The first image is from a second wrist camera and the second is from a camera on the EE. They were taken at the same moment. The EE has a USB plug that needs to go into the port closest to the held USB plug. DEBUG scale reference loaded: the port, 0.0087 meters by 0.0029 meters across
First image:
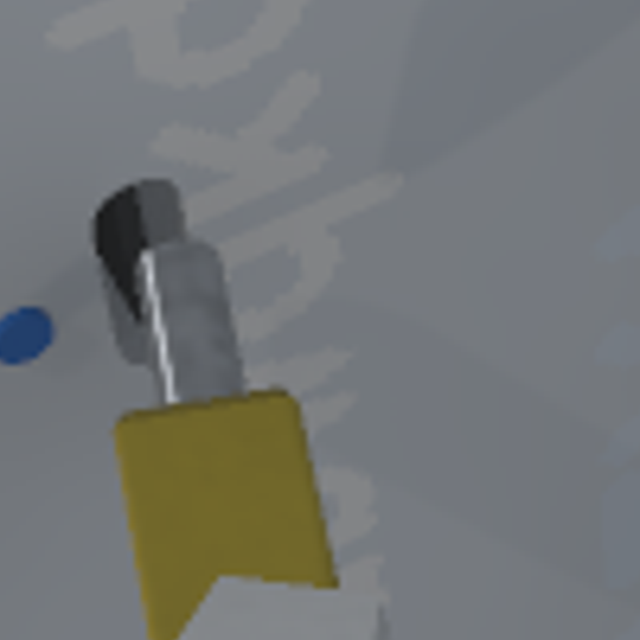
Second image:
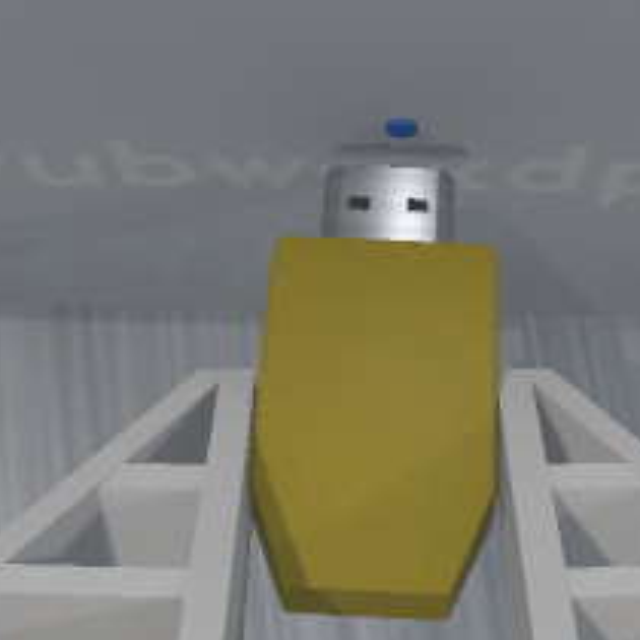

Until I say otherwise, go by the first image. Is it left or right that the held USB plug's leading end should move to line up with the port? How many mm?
0 mm
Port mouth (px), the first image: (148, 275)
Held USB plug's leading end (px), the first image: (187, 315)
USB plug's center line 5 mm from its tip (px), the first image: (214, 459)
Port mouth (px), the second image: (400, 153)
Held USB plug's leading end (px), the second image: (390, 176)
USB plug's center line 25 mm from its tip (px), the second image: (370, 524)
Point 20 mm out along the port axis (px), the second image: (397, 459)
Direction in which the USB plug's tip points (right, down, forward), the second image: [0.05, -0.77, 0.63]
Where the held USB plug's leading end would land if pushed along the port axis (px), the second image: (390, 156)
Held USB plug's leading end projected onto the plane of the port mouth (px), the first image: (167, 281)
